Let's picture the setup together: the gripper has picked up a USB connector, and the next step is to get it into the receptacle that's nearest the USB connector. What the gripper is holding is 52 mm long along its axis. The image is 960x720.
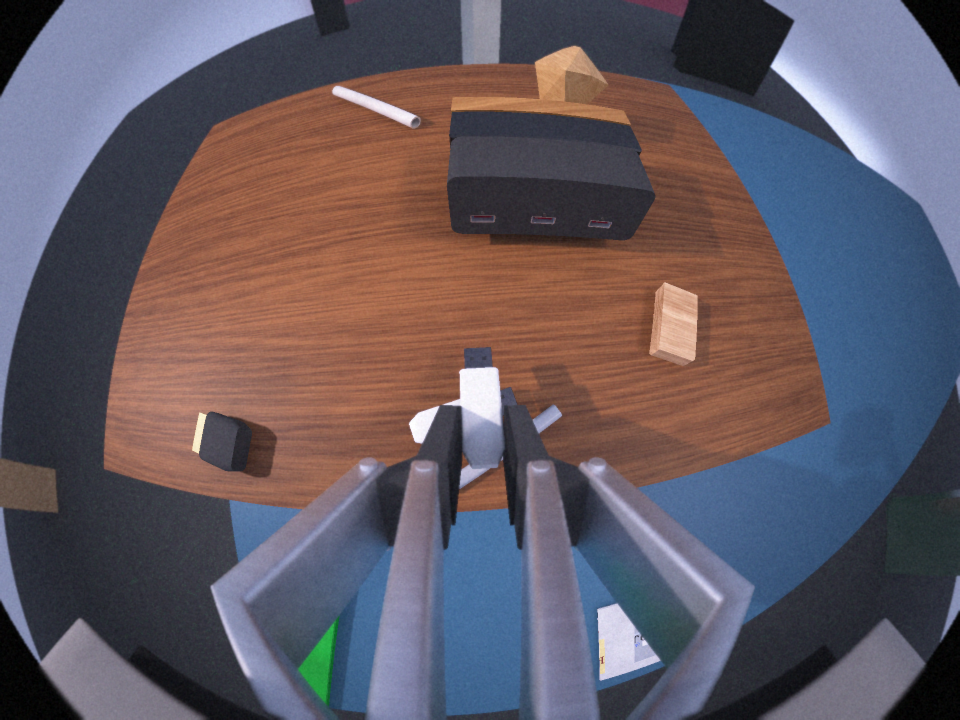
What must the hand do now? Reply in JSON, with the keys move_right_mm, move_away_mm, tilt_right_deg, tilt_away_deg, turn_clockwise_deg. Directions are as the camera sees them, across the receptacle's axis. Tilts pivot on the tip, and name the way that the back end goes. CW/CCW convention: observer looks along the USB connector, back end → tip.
{"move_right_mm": 2.3, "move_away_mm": -1.0, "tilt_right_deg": -3, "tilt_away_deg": 15, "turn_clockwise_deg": 0}
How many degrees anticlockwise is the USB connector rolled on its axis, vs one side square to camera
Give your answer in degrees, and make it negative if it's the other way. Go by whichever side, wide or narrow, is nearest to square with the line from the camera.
-0.7
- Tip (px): (477,350)
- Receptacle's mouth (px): (482,218)
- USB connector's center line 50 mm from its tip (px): (484,460)
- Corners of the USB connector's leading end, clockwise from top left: (463,348), (491,346), (490,352), (464,353)
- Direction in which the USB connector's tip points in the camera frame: [-0.06, -0.83, 0.55]
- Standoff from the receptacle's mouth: 74.4 mm
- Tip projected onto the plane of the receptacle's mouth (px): (478,219)
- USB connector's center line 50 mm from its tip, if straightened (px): (477,464)
